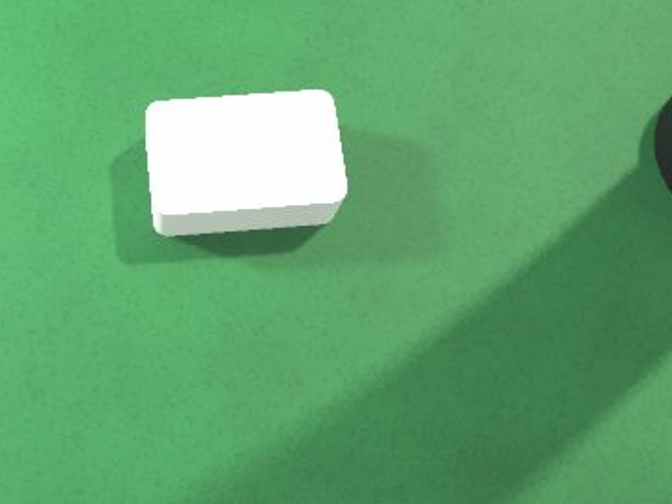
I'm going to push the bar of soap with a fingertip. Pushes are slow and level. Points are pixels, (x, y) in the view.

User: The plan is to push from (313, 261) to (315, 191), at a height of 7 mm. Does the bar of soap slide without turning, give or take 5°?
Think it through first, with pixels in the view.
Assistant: In the view, it goes mostly up.
The center of mass is at (242, 163). Projected to the push's height, it's at (240, 169).
The push's line passes right of the center of mass.
Pushing up, right of the center of mass, turns it counterclockwise.
Answer: No
